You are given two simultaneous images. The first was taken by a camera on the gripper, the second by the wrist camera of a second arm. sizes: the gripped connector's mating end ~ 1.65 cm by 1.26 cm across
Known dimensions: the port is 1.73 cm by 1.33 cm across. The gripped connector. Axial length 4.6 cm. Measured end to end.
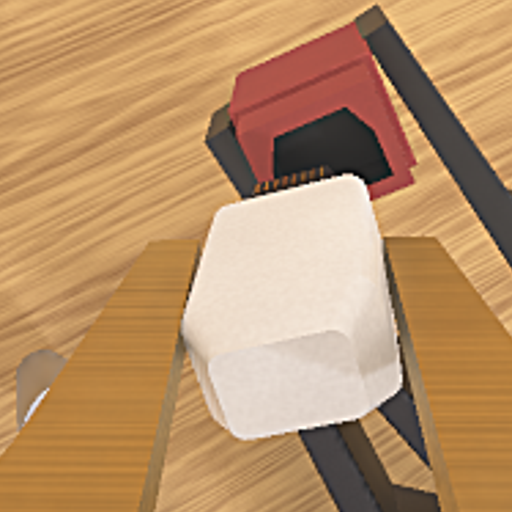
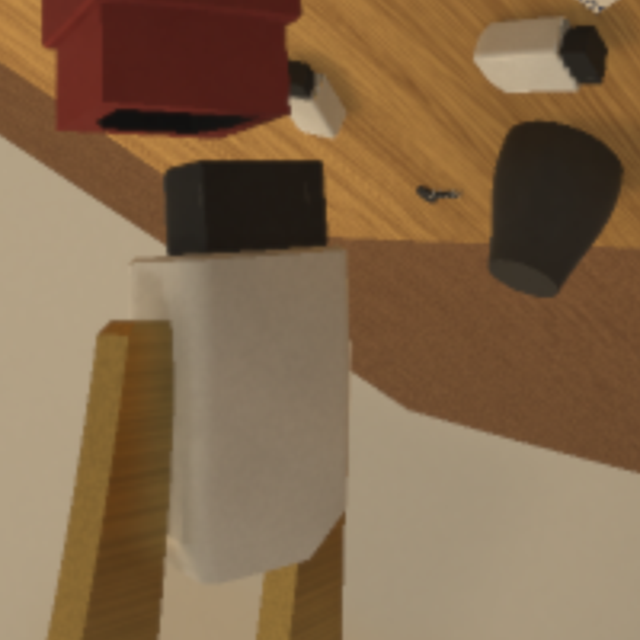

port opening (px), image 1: (326, 159)
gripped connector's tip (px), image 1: (301, 211)
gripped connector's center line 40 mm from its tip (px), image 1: (290, 355)
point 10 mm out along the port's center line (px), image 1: (329, 181)
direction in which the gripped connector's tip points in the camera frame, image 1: [0.12, -0.35, 0.93]
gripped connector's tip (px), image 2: (233, 166)
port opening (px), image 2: (168, 123)
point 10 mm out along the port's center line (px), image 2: (169, 208)
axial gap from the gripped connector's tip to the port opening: 5.4 mm
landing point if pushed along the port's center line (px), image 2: (232, 119)
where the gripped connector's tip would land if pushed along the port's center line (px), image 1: (301, 199)
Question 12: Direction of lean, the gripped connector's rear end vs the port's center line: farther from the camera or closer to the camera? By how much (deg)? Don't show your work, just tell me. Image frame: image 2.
farther, 1°
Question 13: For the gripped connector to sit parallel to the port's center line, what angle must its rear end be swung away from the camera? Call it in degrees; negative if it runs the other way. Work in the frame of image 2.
-1
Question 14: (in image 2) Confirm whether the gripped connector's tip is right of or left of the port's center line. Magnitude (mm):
right, 7.5 mm
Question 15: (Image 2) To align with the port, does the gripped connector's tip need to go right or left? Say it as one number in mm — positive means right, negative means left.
-7.5
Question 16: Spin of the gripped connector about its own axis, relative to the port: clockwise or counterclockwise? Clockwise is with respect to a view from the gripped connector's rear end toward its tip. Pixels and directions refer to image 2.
clockwise
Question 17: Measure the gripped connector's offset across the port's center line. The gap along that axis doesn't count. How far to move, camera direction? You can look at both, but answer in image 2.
1.4 mm away from the camera.
